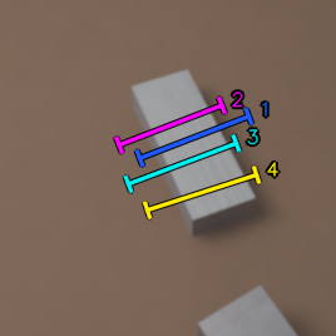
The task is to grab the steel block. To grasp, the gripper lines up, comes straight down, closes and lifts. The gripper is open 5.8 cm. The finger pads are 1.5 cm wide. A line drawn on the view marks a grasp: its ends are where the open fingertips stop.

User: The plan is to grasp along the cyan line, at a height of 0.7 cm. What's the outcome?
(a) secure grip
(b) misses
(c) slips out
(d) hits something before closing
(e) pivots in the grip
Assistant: a
